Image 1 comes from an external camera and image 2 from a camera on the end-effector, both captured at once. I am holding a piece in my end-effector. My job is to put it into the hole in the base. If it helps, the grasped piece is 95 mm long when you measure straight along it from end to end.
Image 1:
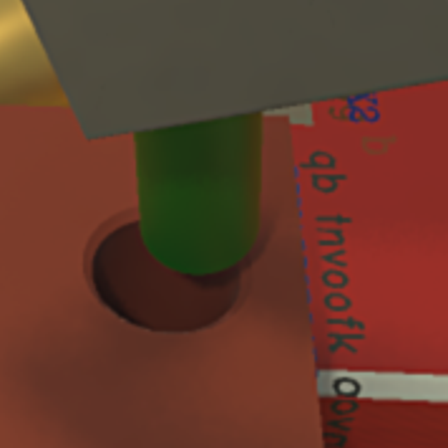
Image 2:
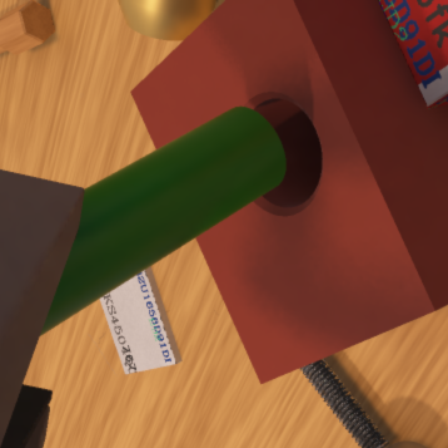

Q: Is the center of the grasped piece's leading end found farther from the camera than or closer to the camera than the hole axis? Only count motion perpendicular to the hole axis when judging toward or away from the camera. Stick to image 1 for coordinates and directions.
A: Farther
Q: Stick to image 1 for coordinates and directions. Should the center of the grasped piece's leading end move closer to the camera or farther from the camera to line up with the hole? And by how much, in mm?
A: 1.7 mm closer
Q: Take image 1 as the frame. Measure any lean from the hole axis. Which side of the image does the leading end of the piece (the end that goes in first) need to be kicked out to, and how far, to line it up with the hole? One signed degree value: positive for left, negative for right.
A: 7°
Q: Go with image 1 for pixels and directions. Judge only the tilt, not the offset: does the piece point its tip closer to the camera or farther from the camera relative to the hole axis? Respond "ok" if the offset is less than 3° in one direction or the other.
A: Farther
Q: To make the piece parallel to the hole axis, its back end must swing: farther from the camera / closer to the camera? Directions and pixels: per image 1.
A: Farther
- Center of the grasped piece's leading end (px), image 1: (199, 221)
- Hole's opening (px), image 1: (167, 267)
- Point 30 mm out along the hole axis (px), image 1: (207, 90)
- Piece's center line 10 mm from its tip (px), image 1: (198, 178)
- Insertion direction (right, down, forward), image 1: [0.01, 0.56, 0.83]
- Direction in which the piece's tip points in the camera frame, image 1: [0.20, 0.38, 0.90]
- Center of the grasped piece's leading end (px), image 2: (253, 148)
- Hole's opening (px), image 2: (275, 155)
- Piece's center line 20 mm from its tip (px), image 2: (159, 203)
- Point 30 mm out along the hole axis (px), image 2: (135, 187)
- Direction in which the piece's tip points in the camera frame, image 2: [0.68, -0.50, 0.54]
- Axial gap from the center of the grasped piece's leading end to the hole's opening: 7.2 mm
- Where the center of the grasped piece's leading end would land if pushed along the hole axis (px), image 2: (283, 141)
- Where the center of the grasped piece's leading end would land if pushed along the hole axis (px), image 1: (190, 261)
